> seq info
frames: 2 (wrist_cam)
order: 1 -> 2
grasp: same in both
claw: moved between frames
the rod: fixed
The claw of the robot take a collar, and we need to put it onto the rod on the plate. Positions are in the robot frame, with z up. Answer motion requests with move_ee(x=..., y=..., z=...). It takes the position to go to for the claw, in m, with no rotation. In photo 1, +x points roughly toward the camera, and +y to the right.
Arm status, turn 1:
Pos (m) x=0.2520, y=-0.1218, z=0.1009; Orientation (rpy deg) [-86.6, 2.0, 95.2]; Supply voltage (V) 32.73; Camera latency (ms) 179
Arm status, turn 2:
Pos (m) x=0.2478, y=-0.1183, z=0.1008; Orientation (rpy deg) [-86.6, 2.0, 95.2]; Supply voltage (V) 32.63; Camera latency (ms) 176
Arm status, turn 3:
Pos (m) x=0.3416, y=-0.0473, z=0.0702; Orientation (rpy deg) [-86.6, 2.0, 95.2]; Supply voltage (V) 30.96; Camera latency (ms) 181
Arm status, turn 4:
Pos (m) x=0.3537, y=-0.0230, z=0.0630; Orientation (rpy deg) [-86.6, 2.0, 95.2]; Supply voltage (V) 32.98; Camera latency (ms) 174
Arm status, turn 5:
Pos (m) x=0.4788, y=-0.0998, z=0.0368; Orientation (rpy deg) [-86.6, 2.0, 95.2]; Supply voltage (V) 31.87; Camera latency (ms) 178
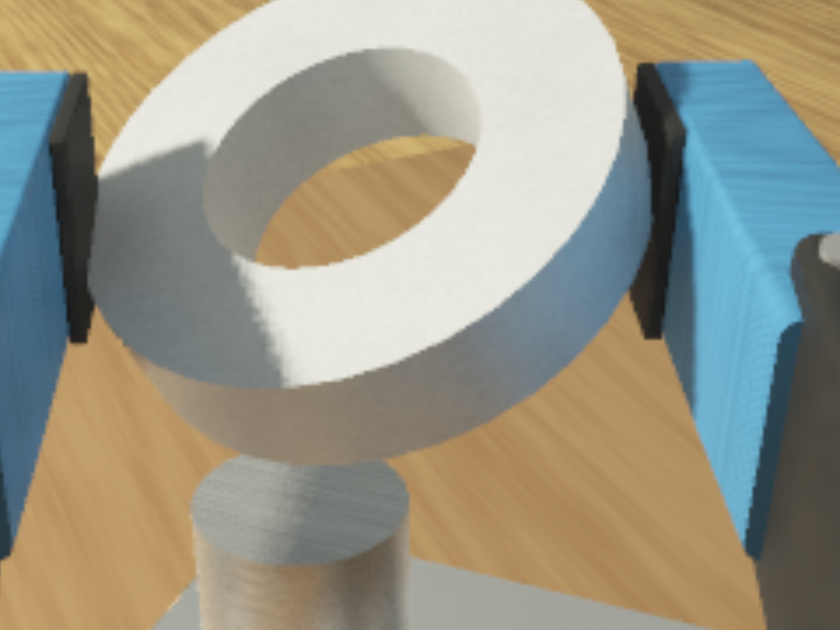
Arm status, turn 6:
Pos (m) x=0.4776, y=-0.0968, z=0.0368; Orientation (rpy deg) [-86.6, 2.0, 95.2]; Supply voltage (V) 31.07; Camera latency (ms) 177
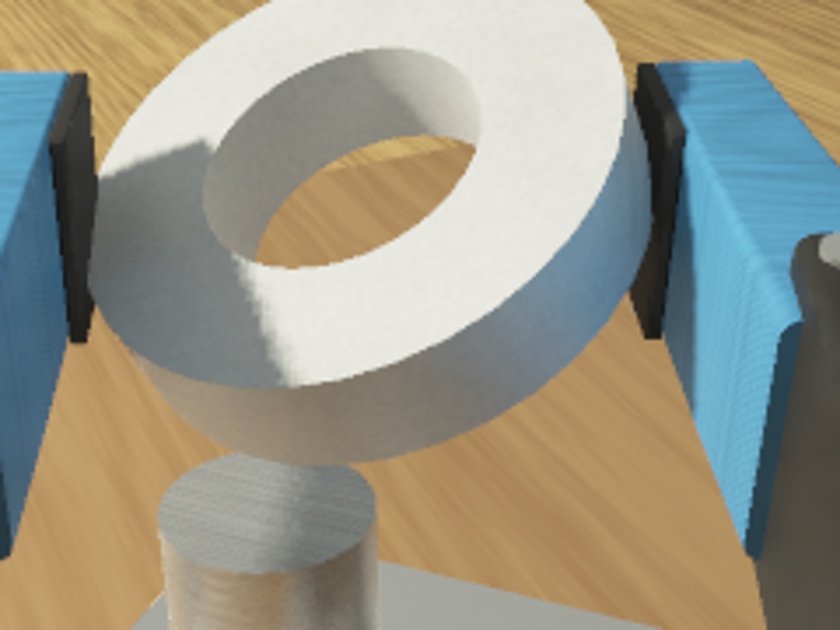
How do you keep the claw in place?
move_ee(x=0.4776, y=-0.0968, z=0.0368)
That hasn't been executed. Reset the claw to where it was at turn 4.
move_ee(x=0.3537, y=-0.0230, z=0.0630)
